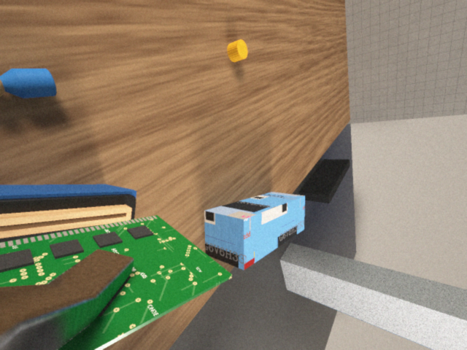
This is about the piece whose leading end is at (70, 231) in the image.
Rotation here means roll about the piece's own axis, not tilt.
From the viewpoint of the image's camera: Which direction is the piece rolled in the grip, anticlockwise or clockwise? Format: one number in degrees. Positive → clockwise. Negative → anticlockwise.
-5
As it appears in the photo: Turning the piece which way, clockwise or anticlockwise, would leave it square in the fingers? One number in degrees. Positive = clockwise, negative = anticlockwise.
5
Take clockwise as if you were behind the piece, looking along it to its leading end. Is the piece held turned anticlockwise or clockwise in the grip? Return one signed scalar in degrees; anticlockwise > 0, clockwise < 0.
5
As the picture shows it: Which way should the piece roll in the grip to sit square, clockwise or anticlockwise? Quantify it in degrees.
5 deg clockwise
